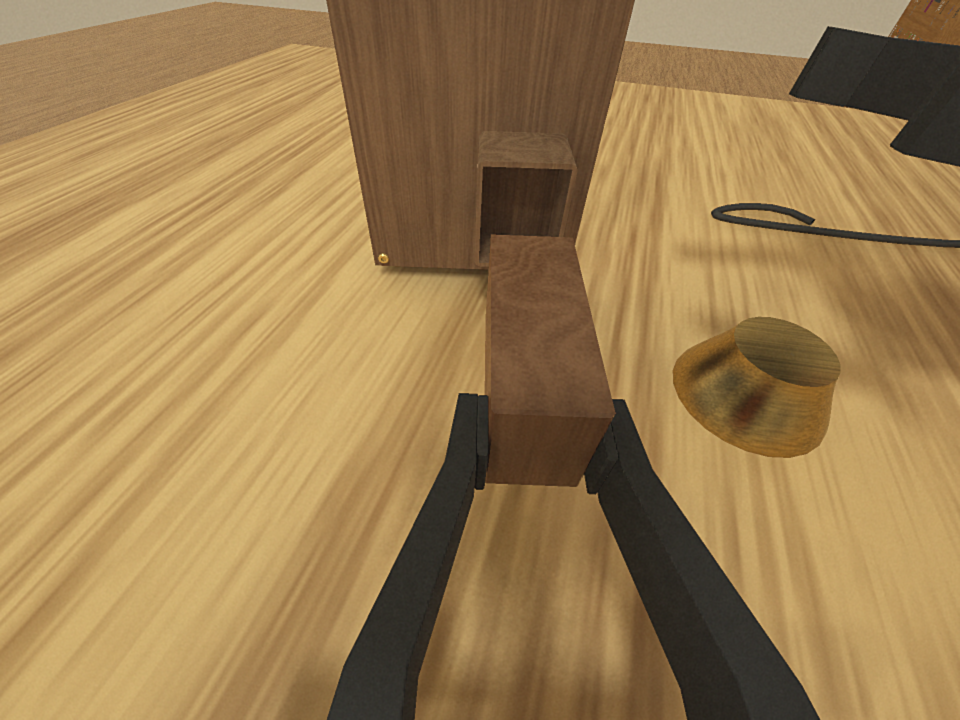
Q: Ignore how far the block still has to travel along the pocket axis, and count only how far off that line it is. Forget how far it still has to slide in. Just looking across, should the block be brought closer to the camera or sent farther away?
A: farther away
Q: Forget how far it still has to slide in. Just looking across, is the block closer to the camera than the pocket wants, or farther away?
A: closer
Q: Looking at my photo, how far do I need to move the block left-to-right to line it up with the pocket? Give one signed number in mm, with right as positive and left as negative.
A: +0.6 mm
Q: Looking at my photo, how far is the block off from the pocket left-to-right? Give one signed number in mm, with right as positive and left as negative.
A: -0.6 mm
